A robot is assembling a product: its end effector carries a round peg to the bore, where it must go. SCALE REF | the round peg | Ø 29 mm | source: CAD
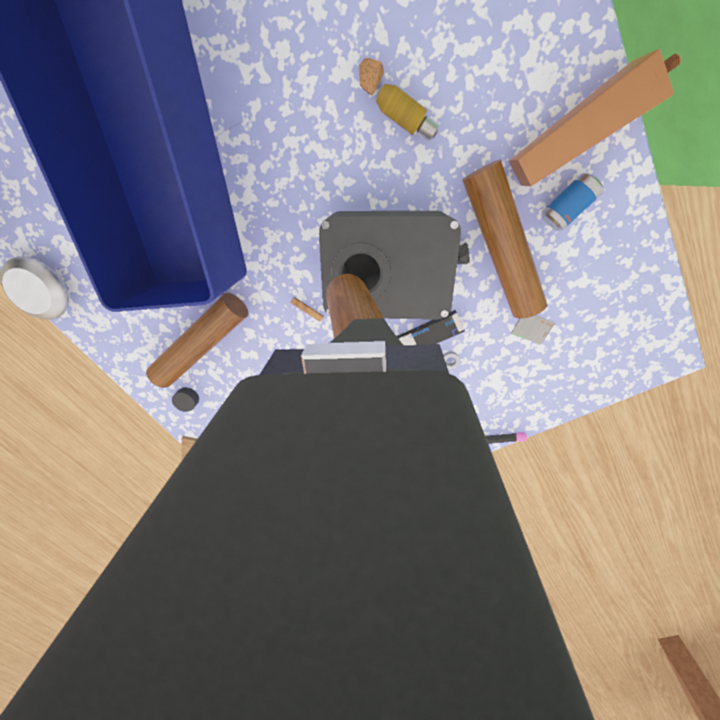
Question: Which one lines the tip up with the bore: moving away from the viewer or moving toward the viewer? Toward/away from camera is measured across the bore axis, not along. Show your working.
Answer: Tip at (346, 294), bore at (361, 273)
Gap along the axis ≈ 26.5 mm
Pushed straight in, it lands at (349, 284)
Its miss has a component of 12.9 px away from the viewer
Scale that way ≈ 1.28 px/mm
Offset = 12.9 / 1.28 = 10.1 mm
Final answer: Toward
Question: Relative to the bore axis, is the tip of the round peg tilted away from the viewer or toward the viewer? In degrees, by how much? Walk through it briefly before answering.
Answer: Tip at (346, 294)
30 mm back along its center line: (351, 307)
If it were straight, that would be at (342, 308)
The difference has a component of 3.0 px toward the viewer
At about 1.5 px/mm, that's 3.0 / 1.5 = 2.0 mm
Its back end leans asin(2.0 / 30) = 4° that way, so its tip points away from the viewer
Final answer: Away, 4 degrees
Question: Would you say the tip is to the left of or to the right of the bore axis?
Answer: Left
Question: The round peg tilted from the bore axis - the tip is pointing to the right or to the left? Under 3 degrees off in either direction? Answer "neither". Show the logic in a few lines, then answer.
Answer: Tip at (346, 294)
30 mm back along its center line: (351, 307)
If it were straight, that would be at (342, 308)
The difference has a component of 8.4 px to the right
At about 1.59 px/mm, that's 8.4 / 1.59 = 5.3 mm
Its back end leans asin(5.3 / 30) = 10° that way, so its tip points to the left
Final answer: Left
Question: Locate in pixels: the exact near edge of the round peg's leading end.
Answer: (351, 274)
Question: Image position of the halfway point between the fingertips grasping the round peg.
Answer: (371, 359)
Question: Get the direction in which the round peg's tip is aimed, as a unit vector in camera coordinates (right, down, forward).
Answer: [-0.12, -0.43, 0.89]
